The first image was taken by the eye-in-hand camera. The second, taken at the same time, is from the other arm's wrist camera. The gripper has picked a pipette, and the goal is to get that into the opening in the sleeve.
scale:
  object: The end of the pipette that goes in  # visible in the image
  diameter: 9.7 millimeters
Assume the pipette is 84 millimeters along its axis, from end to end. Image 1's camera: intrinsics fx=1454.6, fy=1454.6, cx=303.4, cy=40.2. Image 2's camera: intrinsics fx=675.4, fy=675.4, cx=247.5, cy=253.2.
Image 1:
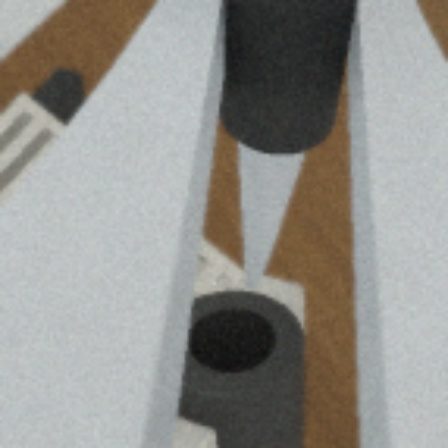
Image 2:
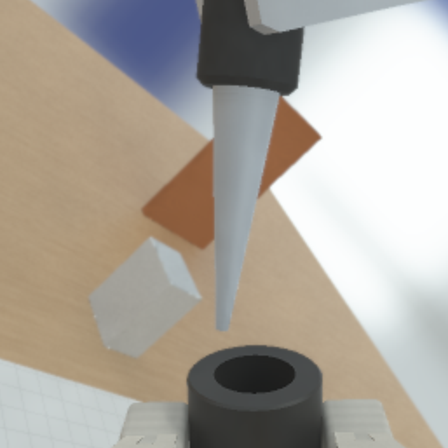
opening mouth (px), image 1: (232,339)
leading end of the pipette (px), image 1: (252,284)
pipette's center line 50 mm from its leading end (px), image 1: (288,30)
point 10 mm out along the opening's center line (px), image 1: (230,288)
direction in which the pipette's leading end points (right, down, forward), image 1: [-0.11, 0.71, 0.70]
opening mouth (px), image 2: (254,373)
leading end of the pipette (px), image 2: (221,329)
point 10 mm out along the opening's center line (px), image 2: (253,311)
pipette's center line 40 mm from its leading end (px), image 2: (249,55)
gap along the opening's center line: 6.8 mm
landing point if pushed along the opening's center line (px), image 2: (223,370)
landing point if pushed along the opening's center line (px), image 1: (253,319)
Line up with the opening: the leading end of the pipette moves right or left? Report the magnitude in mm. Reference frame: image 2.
right, 4.8 mm
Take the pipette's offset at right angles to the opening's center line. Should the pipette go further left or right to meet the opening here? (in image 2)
right
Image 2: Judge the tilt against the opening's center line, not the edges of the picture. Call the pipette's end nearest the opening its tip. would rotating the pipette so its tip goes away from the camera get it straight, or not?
yes
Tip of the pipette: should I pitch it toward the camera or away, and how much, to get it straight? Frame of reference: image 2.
Away, 9°
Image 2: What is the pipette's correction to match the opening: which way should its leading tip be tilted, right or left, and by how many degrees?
Right, 7 degrees
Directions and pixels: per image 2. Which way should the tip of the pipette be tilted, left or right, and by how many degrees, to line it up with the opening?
Right, 7 degrees
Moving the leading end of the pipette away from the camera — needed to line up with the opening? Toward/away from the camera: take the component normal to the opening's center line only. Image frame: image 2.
no
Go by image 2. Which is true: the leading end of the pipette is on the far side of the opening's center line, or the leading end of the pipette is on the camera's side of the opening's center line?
far side
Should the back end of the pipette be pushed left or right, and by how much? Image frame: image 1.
Left, 5°
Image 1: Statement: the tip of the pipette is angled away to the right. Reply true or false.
false
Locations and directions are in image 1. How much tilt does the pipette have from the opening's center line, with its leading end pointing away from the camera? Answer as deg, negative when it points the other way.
10
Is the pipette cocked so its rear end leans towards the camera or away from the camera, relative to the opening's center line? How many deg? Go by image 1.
towards, 10 degrees
